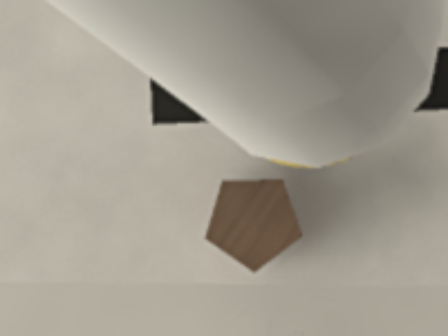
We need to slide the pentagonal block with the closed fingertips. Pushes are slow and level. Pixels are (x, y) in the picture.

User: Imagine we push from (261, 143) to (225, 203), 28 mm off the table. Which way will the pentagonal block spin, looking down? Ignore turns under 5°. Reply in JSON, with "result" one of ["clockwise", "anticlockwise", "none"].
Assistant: {"result": "anticlockwise"}
